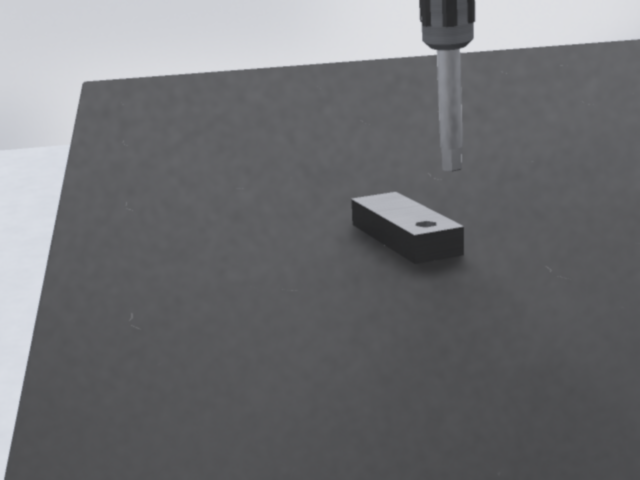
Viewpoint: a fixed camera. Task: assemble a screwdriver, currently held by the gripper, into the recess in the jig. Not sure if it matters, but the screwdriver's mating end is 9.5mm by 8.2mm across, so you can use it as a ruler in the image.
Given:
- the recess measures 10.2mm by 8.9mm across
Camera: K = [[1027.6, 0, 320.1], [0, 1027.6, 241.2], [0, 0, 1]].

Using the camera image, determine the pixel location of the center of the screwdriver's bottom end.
(452, 168)
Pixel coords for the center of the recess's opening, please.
(426, 224)
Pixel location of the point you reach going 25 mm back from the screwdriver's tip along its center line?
(450, 111)
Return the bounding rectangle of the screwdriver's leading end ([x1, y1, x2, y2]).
[443, 165, 460, 171]
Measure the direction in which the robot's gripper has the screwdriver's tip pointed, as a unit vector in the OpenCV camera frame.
[0.08, 0.92, 0.38]
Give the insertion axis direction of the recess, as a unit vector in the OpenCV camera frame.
[0.05, 0.95, 0.30]
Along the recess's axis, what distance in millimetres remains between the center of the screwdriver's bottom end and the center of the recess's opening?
22 mm
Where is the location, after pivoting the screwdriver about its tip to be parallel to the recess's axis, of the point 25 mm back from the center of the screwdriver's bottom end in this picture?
(451, 110)
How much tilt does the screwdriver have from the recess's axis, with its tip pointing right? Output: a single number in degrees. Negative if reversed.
+1
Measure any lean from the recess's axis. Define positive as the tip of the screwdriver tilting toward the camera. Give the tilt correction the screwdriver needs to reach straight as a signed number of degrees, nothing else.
5
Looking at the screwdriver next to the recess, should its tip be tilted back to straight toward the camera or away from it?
Its tip should be tilted back toward the camera.
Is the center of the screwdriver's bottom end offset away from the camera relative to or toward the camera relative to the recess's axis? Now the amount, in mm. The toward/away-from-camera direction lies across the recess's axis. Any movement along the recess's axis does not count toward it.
Away, 8 mm
